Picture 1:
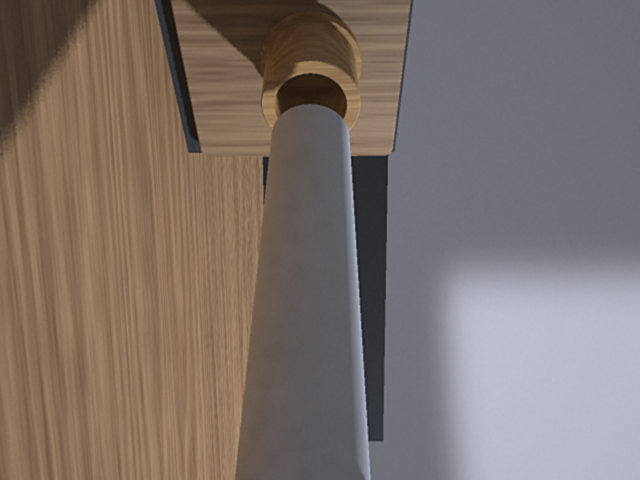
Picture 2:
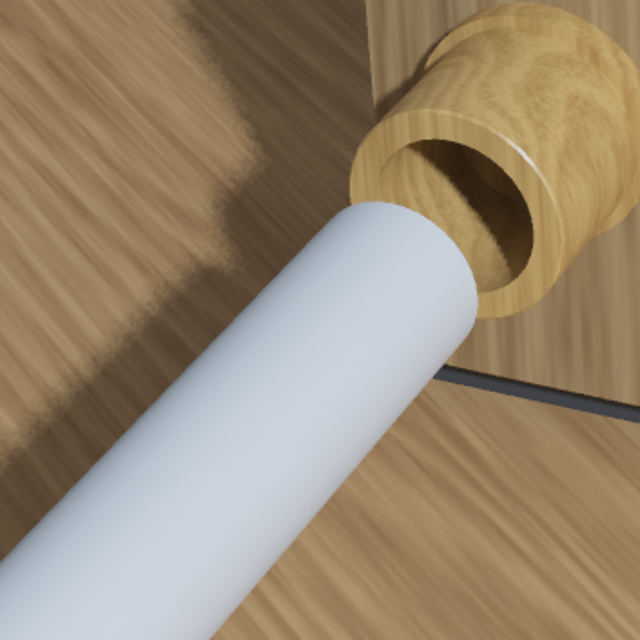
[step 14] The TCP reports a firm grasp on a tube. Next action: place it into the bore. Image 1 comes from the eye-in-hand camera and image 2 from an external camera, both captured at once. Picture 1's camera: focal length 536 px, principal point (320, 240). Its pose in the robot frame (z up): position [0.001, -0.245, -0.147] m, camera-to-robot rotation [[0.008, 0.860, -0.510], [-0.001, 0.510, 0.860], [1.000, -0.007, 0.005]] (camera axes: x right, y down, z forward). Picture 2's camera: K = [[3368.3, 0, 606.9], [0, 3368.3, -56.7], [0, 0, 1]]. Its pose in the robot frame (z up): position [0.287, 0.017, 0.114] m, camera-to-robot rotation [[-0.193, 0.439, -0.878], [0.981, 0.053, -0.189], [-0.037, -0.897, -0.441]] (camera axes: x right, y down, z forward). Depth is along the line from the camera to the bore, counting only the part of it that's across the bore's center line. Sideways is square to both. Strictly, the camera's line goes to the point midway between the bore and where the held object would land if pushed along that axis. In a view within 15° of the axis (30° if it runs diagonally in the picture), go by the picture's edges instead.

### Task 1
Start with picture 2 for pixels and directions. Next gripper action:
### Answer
It's lined up and straight, so push it straight in.
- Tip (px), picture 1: (310, 138)
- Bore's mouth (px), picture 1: (310, 106)
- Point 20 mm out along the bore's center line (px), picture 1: (310, 139)
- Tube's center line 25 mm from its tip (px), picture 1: (309, 186)
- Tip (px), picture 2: (396, 280)
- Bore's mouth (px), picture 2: (454, 216)
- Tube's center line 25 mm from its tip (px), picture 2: (316, 369)
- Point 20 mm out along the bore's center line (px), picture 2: (394, 282)
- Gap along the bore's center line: 19.4 mm
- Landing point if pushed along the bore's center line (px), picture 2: (454, 216)
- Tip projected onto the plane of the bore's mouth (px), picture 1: (310, 106)
